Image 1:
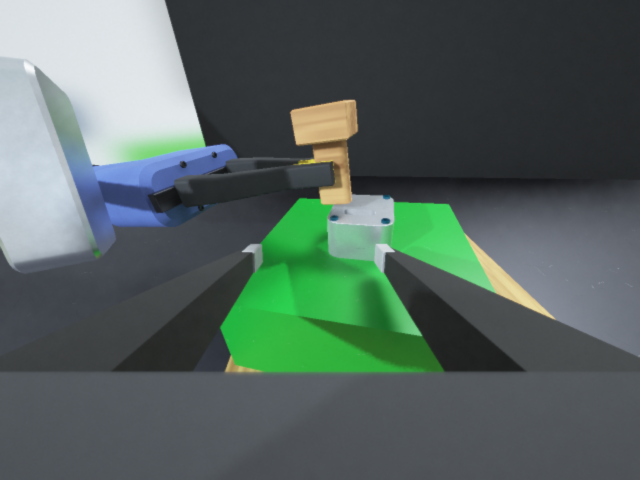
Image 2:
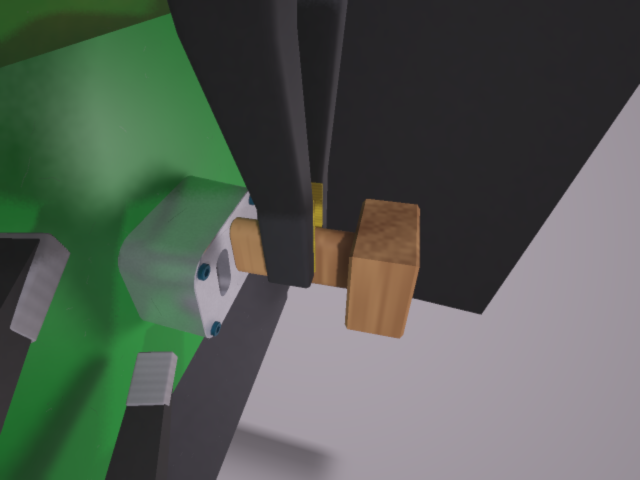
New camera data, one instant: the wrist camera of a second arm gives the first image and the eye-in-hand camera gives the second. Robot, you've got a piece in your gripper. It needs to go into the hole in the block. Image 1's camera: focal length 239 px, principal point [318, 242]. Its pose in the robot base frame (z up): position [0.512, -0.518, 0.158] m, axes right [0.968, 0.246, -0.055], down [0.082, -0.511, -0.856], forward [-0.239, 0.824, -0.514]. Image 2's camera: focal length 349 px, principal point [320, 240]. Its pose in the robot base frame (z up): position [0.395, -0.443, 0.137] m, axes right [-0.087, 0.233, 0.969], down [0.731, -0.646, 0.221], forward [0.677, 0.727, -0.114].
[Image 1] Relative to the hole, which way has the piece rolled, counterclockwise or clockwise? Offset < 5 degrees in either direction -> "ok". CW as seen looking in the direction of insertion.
ok
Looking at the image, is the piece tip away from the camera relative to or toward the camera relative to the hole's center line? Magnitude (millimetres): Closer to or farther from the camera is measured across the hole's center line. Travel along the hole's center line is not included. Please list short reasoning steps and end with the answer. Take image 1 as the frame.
Image 1: tip at [336, 202], hole at [359, 212]
Image 2: tip at [237, 244], hole at [224, 273]
Let g be the gap along the axis, d the offset away from image 1's camera, and s the offset to the right in image 1
s ≈ -15.9 mm
In image 1 it looks 6.6 mm out along the axis: 0.91 g + 0.4 d + 0.02 s = 6.6
In image 2 it looks -10.7 mm across the axis (down is positive): -0.87 d + 0.5 s = -10.7
Solving: g = 6.2 mm, d = 3.2 mm
Answer: away, 3.2 mm
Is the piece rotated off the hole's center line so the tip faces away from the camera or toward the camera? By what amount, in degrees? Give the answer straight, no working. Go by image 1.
toward, 1 degree
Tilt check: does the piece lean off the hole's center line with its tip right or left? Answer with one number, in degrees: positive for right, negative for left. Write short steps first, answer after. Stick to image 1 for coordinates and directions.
Tip at [336, 202]
50 mm back along its center line: [326, 124]
If it were straight, that would be at [335, 123]
The difference has a component of 8.4 px left
At about 1.66 px/mm, that's 8.4 / 1.66 = 5.1 mm
Its back end leans asin(5.1 / 50) = 6° that way, so its tip points right
Answer: 6
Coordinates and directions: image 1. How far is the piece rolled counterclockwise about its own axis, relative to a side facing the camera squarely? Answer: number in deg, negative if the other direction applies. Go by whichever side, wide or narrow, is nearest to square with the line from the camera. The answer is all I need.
-17
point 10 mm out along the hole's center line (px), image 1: [359, 198]
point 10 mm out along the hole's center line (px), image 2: [248, 279]
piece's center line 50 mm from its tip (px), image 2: [379, 265]
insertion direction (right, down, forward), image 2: [-0.97, -0.22, 0.11]
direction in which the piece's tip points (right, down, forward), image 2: [-0.97, -0.14, 0.18]
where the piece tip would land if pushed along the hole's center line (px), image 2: [220, 240]
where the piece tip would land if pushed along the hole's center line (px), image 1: [336, 210]
